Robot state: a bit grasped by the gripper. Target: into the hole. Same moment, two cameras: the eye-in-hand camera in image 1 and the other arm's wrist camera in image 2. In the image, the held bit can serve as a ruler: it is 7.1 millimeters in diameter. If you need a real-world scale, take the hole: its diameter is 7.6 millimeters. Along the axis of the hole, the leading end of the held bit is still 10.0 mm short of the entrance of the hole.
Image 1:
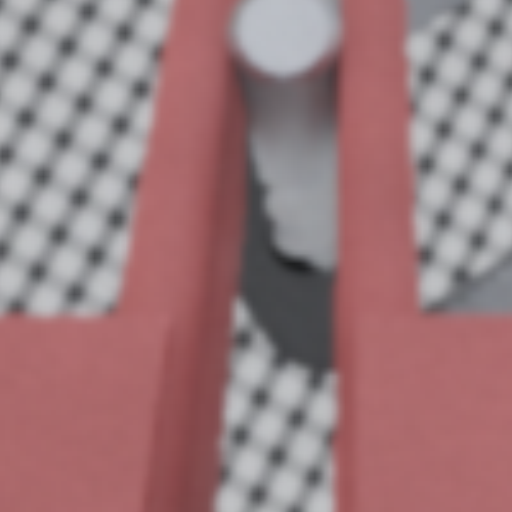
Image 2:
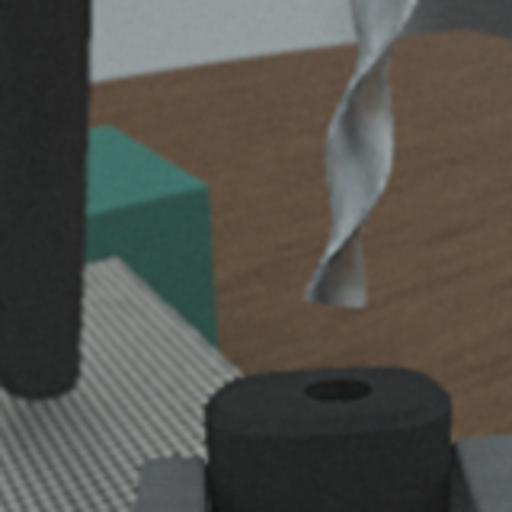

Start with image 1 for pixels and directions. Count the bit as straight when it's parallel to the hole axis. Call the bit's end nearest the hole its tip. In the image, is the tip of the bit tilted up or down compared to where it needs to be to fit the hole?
down
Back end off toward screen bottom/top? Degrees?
Toward screen top, 10°
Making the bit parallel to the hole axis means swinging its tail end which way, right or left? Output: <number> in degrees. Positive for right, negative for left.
5
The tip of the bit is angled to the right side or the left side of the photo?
It is angled to the right side.
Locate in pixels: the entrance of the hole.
(304, 236)
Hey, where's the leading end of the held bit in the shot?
(310, 239)
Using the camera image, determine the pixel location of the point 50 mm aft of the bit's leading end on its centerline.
(298, 145)
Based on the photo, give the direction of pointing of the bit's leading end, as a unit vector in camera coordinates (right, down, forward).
[0.00, 0.23, 0.97]
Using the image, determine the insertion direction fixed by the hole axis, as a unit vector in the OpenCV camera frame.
[-0.08, 0.06, 0.99]
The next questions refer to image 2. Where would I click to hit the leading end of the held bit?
(335, 301)
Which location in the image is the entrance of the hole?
(338, 390)
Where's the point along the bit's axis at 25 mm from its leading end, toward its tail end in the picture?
(372, 67)
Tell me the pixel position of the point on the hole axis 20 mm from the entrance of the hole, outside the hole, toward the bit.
(333, 208)
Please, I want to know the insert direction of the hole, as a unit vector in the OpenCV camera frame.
[0.04, 0.98, 0.19]
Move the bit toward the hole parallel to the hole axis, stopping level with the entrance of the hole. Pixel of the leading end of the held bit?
(338, 389)
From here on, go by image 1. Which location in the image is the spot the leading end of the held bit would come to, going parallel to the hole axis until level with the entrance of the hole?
(304, 237)
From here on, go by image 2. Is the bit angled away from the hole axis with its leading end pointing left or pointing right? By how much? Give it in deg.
Left, 11°
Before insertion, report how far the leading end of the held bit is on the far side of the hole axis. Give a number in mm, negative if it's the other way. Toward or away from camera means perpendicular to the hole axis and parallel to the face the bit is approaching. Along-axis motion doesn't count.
0
